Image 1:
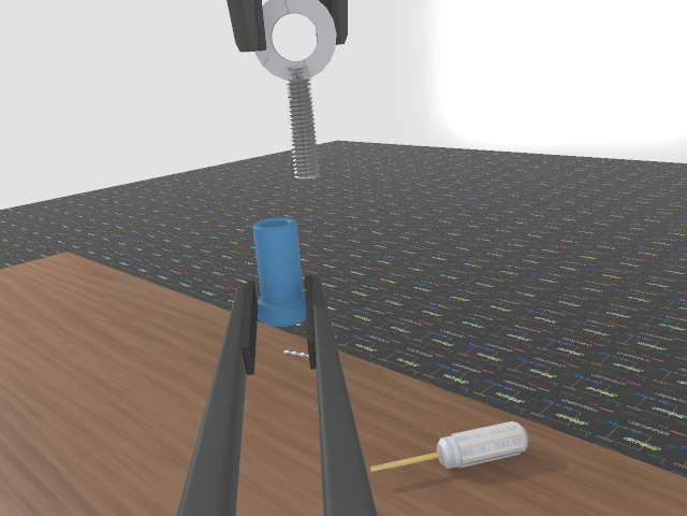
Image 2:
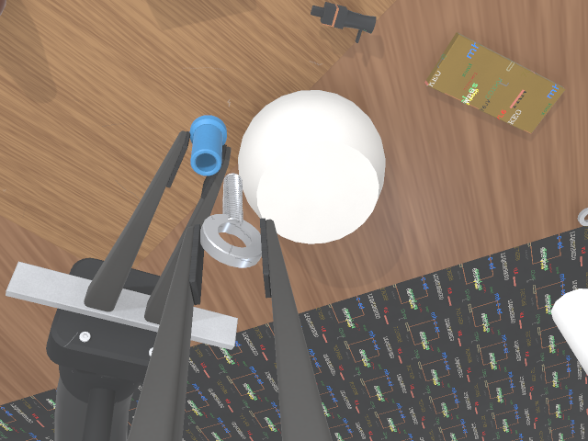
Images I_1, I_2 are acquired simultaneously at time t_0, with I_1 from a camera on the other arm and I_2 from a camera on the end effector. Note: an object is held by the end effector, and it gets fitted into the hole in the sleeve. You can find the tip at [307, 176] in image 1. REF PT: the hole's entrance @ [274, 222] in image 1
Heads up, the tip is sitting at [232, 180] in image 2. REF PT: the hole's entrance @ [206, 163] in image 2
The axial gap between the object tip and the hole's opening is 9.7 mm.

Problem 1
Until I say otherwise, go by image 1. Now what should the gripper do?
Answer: Shift the object 9 mm to the left and 2 mm nearer to the camera. Then slide it straight in.
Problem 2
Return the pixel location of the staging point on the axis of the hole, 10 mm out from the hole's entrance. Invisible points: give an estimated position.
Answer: [270, 180]
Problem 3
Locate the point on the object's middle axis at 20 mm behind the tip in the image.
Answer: [299, 88]
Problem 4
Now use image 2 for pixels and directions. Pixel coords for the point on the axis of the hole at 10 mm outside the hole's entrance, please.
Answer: [204, 179]
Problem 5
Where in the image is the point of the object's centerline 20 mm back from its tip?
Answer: [232, 217]
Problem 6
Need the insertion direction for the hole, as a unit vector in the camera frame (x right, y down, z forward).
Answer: [-0.08, -0.58, 0.81]
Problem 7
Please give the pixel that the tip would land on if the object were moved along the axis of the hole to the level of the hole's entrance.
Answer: [233, 165]
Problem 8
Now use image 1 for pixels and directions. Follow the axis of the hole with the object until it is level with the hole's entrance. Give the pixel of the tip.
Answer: [310, 217]
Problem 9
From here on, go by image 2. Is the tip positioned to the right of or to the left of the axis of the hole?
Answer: right
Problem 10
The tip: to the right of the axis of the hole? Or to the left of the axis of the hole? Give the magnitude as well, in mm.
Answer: 9 mm right
